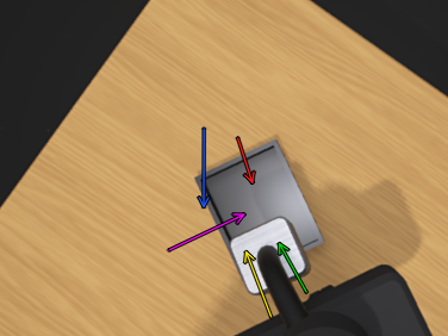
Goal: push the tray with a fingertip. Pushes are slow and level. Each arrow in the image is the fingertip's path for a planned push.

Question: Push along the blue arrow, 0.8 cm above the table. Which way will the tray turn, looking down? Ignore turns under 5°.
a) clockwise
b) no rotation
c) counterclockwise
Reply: c
